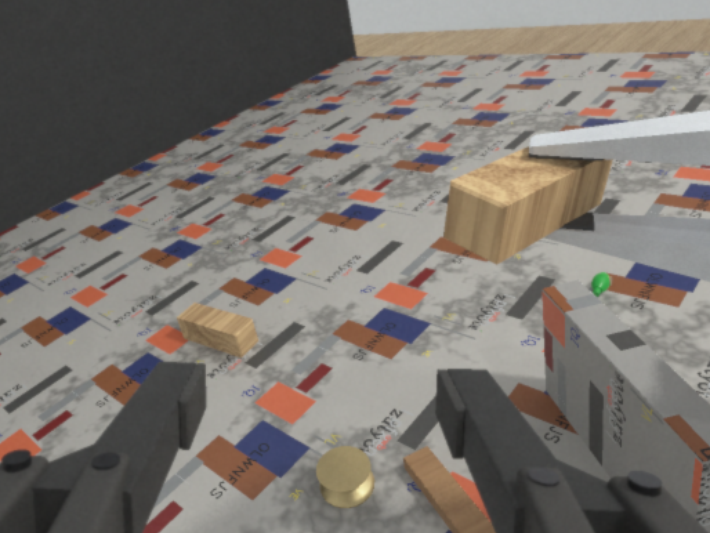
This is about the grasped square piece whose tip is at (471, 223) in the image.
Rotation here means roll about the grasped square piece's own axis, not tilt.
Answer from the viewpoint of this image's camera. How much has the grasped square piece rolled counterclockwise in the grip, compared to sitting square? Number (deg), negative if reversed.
-8
